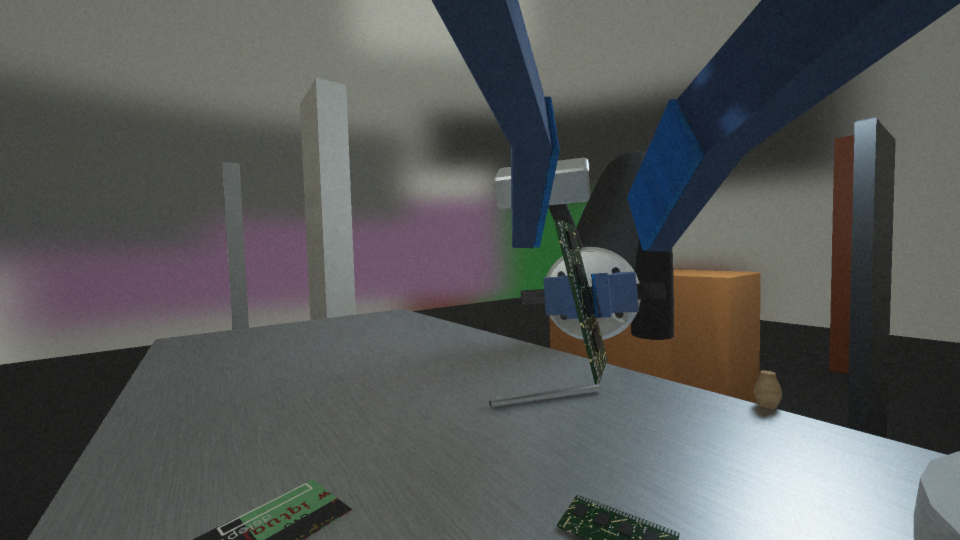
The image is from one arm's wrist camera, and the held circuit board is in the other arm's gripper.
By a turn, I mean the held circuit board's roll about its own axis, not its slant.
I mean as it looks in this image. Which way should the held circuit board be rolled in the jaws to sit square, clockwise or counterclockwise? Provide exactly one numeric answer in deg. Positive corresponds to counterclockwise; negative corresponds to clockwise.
-9
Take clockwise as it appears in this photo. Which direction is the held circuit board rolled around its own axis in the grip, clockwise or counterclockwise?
Counterclockwise
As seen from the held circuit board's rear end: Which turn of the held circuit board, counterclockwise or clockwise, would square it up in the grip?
Counterclockwise
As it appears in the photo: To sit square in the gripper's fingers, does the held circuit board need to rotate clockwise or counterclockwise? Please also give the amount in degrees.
Clockwise, 9°
